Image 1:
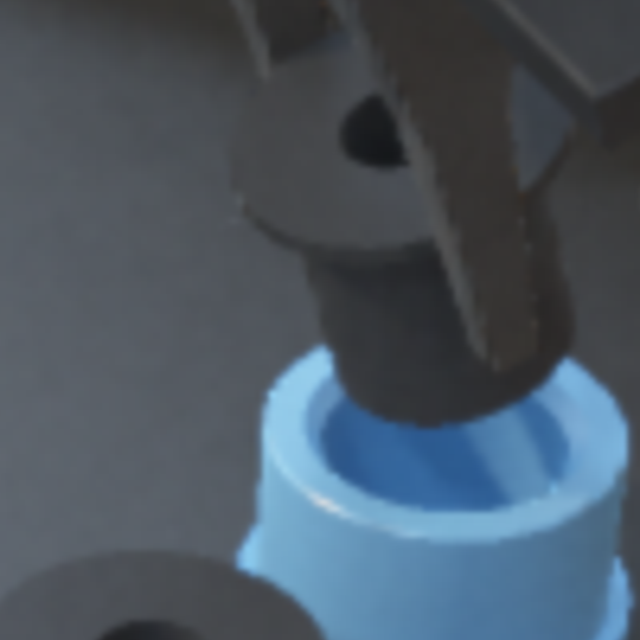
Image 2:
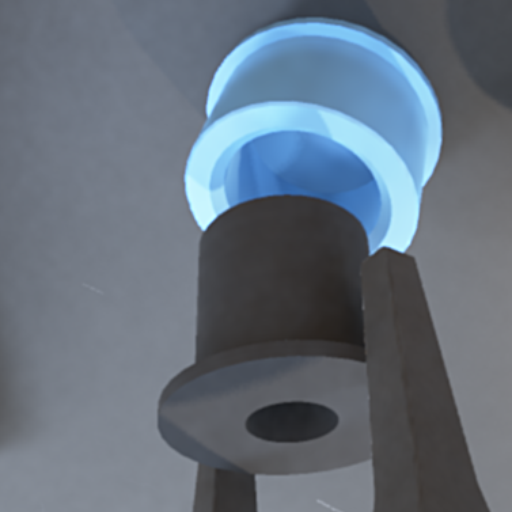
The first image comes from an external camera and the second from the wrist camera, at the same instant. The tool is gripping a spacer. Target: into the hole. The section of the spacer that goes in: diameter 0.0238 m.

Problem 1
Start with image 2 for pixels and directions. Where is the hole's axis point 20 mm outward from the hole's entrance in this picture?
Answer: (269, 299)
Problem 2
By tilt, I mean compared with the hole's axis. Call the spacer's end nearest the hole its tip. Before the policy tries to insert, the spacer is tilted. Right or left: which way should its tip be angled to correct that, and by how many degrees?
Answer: Right, 16 degrees
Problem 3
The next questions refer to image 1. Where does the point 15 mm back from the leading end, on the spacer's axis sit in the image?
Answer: (423, 220)
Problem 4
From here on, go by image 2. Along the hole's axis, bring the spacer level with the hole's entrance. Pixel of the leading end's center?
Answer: (298, 205)
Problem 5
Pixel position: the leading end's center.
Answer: (284, 250)
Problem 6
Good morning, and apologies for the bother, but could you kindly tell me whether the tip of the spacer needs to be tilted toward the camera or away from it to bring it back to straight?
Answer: Away
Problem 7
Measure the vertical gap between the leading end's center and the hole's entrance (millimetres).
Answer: 10.1
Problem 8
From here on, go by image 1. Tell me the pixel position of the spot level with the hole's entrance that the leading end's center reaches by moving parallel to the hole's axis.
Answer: (446, 426)
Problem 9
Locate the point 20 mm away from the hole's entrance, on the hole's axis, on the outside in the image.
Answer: (461, 251)
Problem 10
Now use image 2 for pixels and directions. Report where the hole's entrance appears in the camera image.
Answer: (299, 204)
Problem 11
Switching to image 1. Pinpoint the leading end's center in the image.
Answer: (453, 338)
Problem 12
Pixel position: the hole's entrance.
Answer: (446, 427)
